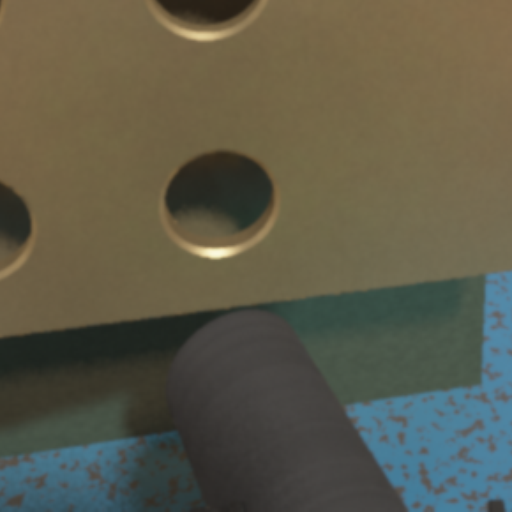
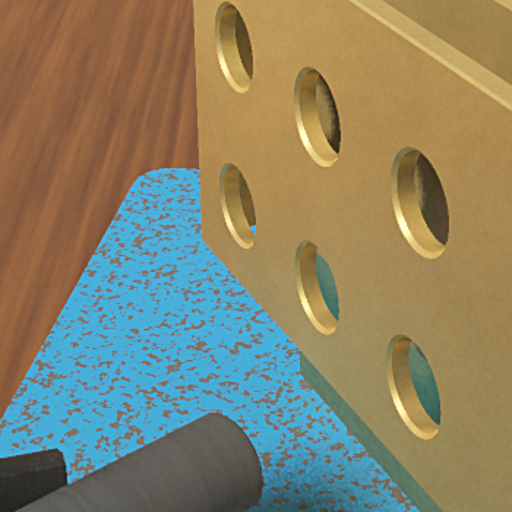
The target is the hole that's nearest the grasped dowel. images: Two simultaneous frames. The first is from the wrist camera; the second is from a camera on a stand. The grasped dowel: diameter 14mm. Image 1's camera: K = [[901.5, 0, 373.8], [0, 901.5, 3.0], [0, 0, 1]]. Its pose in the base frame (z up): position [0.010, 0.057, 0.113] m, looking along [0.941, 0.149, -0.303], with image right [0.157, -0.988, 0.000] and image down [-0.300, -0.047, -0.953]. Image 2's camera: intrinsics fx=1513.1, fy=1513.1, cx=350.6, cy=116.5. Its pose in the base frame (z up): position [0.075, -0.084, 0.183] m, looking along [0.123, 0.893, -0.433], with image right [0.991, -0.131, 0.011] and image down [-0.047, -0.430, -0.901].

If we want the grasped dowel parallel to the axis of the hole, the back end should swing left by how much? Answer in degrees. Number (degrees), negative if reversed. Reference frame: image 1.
14.3
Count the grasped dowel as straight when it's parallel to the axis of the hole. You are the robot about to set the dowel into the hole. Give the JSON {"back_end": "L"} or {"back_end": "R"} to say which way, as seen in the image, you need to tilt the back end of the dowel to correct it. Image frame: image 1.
{"back_end": "L"}
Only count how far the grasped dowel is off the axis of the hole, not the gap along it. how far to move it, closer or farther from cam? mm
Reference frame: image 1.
closer, 2.5 mm
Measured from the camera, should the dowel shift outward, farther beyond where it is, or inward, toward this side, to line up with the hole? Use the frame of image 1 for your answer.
Inward
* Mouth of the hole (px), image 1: (220, 204)
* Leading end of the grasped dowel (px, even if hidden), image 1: (233, 368)
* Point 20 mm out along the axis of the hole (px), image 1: (229, 297)
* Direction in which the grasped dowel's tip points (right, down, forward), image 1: [-0.44, -0.27, 0.86]
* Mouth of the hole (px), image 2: (412, 386)
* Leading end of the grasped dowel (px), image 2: (233, 458)
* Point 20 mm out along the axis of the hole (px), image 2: (287, 426)
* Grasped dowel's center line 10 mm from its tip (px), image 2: (174, 489)
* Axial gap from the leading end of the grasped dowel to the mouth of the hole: 28.2 mm
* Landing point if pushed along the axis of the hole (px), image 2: (411, 400)
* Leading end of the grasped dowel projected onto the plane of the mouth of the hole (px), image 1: (219, 221)
